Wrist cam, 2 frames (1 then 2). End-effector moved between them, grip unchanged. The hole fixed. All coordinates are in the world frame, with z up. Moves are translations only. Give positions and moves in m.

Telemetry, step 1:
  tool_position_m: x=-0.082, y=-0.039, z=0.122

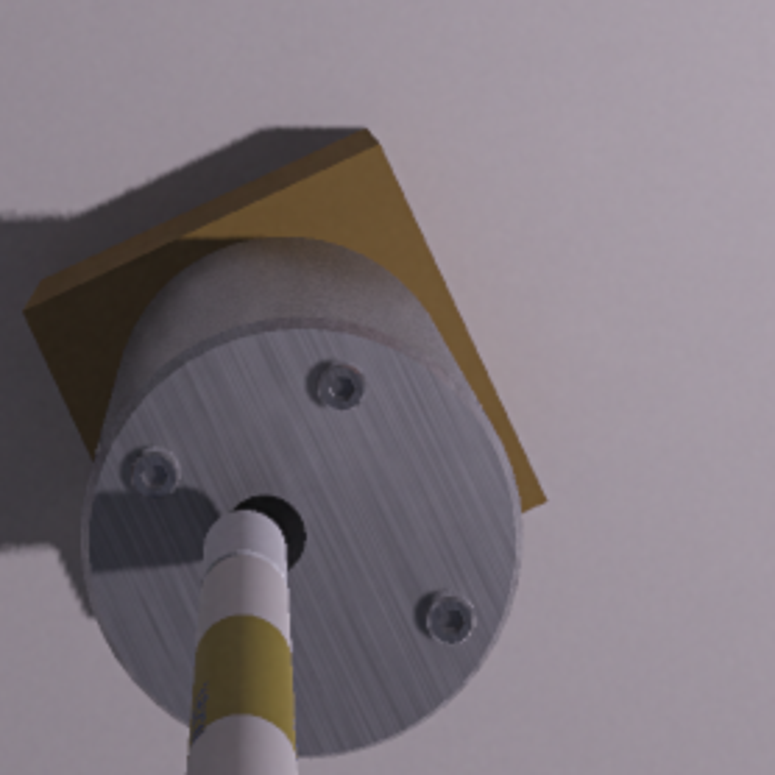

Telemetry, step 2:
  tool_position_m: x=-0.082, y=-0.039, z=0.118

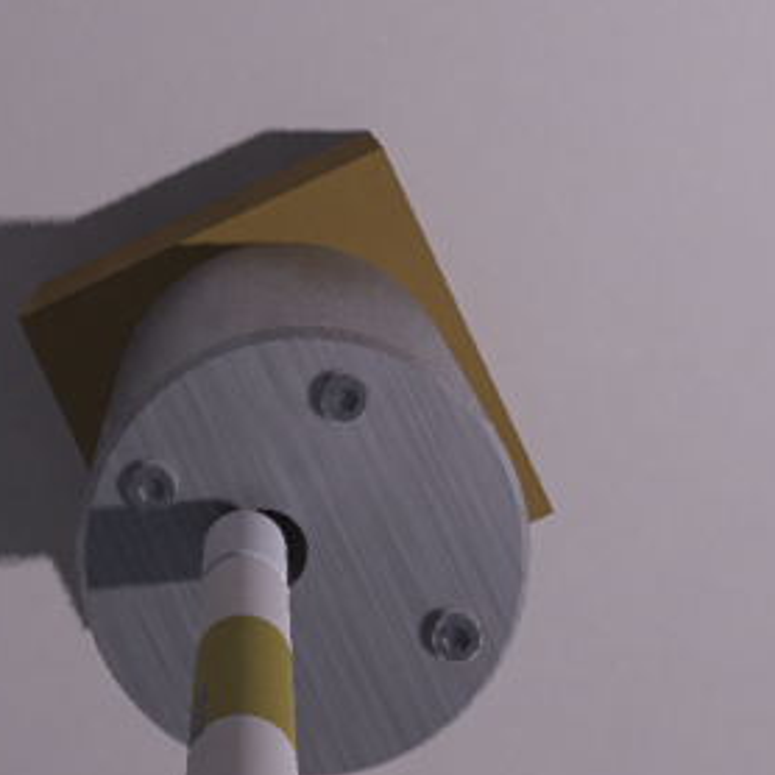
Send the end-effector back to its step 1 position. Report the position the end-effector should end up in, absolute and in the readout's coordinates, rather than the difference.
x=-0.082, y=-0.039, z=0.122
